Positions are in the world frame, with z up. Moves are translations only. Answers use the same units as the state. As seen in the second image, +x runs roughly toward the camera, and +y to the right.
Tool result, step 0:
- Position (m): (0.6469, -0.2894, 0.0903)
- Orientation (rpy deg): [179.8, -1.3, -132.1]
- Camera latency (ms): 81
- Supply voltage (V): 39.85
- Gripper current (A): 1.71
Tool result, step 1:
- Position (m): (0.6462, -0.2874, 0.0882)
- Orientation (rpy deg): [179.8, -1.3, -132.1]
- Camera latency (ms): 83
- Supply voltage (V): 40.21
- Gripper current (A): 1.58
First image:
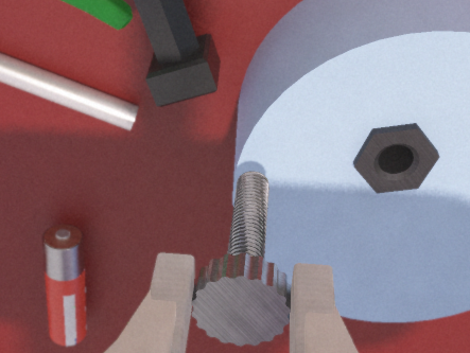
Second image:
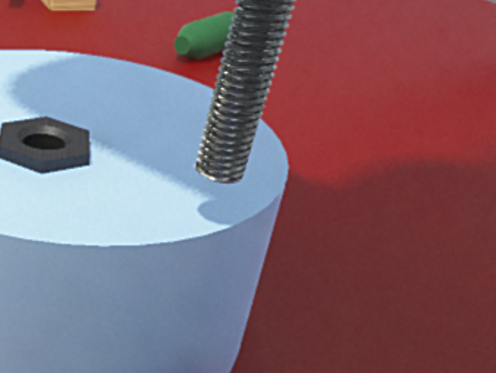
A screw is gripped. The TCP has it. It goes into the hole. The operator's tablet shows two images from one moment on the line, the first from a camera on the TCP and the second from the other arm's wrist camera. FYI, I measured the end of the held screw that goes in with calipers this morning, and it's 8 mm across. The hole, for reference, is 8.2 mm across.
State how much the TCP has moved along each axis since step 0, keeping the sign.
(-0.0007, 0.0020, -0.0021)

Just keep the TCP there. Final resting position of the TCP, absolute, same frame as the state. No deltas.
(0.6462, -0.2874, 0.0882)
